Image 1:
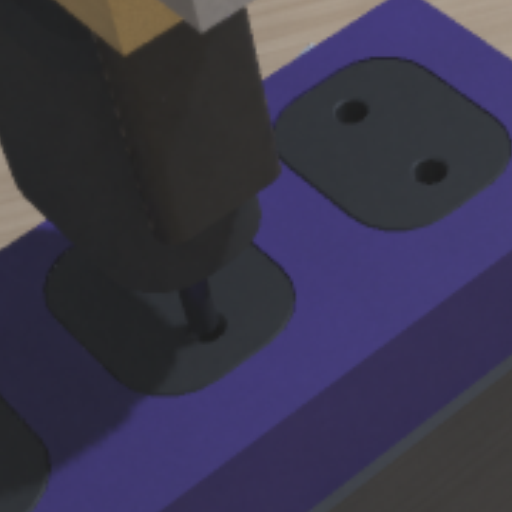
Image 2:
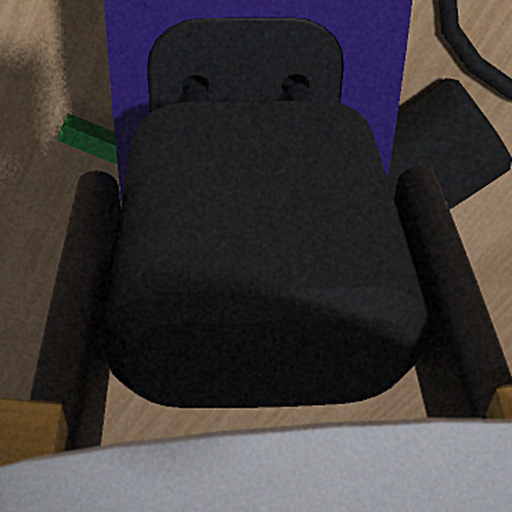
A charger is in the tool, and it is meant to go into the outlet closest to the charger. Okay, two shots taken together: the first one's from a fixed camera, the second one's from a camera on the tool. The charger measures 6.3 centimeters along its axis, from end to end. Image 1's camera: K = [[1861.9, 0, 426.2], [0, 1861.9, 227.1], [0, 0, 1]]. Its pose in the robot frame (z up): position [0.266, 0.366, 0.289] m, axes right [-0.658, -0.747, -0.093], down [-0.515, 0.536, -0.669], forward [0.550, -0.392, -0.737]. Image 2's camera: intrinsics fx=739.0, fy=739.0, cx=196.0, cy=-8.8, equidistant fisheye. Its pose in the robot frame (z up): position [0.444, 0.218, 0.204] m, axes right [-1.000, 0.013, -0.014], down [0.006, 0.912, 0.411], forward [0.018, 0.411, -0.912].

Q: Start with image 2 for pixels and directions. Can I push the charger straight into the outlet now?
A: Yes. It's lined up and straight, so push it straight in.

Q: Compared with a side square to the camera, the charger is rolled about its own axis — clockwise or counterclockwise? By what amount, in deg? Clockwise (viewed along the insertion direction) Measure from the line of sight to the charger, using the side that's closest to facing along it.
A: Clockwise, 5°
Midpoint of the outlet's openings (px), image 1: (168, 292)
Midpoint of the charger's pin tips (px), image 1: (165, 289)
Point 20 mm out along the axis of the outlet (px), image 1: (140, 199)
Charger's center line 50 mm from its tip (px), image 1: (87, 36)
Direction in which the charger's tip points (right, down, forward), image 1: [0.10, 0.67, 0.74]
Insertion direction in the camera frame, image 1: [0.09, 0.67, 0.74]
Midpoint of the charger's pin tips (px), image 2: (247, 92)
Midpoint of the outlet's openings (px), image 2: (245, 87)
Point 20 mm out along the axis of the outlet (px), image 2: (250, 150)
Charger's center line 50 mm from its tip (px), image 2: (262, 289)
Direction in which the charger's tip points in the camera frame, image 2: [0.01, -0.41, 0.91]
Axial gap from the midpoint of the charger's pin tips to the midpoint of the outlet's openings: 1.1 mm
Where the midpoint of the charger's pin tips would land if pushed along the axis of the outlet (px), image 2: (246, 89)
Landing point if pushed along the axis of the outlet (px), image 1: (167, 294)
